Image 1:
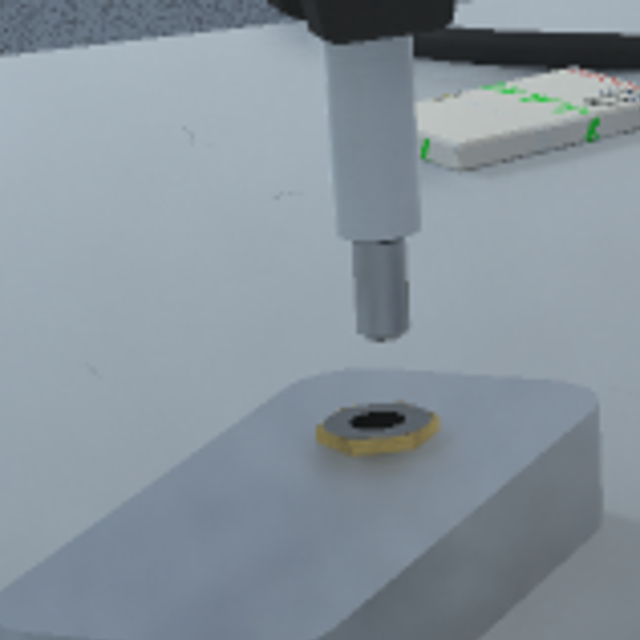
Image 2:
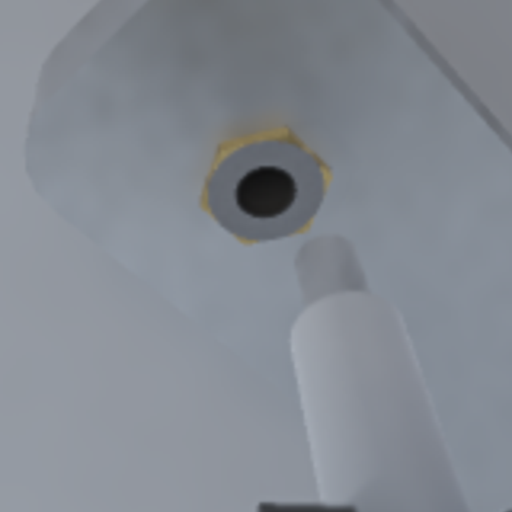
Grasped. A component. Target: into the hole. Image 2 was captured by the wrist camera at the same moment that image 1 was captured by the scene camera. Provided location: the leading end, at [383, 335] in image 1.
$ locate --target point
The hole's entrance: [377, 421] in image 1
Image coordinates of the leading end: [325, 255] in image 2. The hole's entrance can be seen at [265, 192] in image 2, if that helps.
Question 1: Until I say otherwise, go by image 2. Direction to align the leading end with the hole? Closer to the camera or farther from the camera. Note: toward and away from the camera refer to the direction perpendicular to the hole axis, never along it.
Closer
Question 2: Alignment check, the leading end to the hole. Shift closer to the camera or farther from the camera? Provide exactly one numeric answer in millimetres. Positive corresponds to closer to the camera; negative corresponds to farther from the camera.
1.3
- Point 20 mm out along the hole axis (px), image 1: [365, 232]
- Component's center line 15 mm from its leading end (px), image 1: [375, 190]
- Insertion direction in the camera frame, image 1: [0.09, 0.90, 0.43]
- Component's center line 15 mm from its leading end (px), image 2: [356, 370]
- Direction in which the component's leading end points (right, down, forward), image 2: [0.01, -0.60, 0.80]
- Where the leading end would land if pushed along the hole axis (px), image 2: [308, 193]
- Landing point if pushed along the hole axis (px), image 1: [389, 432]
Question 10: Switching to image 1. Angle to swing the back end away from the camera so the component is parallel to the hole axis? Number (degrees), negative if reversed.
0
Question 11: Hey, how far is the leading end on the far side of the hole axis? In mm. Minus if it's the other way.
-4.0
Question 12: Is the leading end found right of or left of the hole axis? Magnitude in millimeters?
1.2 mm right
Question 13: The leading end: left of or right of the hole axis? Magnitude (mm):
1.2 mm right
